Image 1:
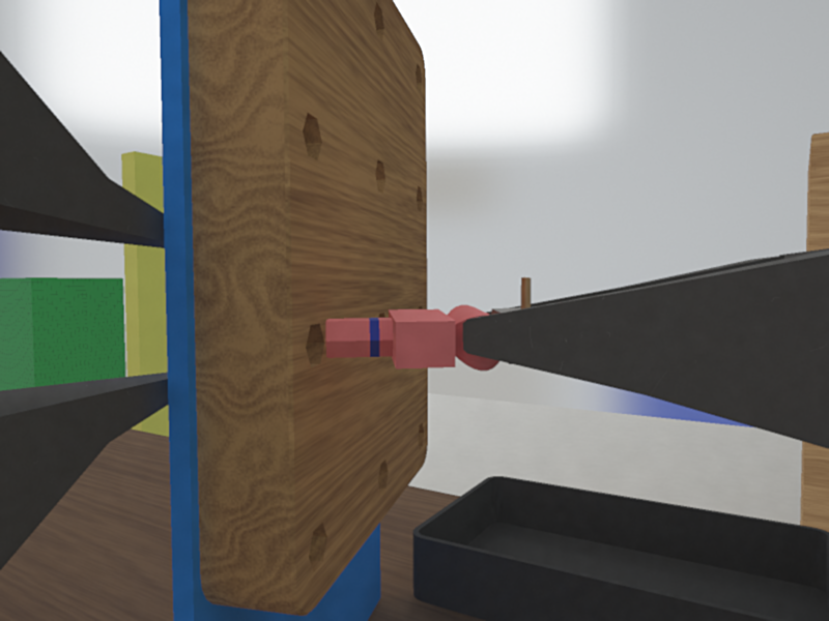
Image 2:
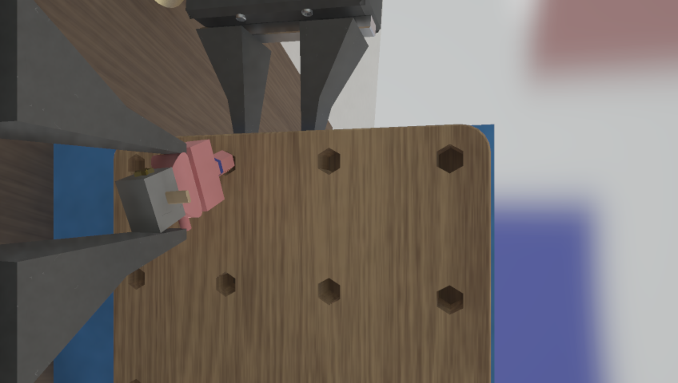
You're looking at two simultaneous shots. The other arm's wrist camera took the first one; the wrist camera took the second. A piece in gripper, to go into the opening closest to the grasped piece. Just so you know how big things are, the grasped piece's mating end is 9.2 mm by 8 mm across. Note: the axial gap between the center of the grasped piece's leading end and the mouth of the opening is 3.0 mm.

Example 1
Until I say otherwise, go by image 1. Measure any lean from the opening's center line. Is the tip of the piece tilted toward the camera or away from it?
toward
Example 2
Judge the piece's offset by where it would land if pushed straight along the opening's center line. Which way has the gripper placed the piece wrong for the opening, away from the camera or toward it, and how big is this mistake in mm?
Toward the camera, 1.1 mm.
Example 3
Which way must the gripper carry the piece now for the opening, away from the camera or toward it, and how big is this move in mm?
Away from the camera, 1.1 mm.
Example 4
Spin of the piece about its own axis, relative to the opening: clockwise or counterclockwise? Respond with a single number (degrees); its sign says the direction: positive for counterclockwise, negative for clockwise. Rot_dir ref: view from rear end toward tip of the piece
4
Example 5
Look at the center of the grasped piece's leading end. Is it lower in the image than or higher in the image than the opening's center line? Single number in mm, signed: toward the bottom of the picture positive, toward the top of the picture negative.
-1.6
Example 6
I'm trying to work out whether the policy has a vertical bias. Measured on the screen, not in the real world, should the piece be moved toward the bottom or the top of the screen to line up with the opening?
Bottom
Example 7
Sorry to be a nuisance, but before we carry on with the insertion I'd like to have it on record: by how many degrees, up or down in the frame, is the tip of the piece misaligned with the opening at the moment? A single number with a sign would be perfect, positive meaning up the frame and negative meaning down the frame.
-2°
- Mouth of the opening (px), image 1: (315, 345)
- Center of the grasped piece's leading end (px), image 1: (326, 338)
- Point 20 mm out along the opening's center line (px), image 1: (402, 346)
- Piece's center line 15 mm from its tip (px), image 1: (394, 336)
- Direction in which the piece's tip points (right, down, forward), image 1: [-0.99, 0.01, -0.10]
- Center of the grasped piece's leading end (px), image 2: (225, 160)
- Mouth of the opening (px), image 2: (225, 163)
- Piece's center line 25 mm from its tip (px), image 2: (190, 179)
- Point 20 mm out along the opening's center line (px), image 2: (196, 160)
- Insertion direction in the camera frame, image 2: [0.28, 0.00, 0.96]
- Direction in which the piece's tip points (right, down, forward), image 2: [0.26, -0.34, 0.90]
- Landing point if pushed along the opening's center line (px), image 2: (229, 161)
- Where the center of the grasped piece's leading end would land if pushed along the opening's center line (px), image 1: (313, 337)
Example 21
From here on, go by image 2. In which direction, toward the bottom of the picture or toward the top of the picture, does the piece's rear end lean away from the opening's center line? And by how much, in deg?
19 deg down
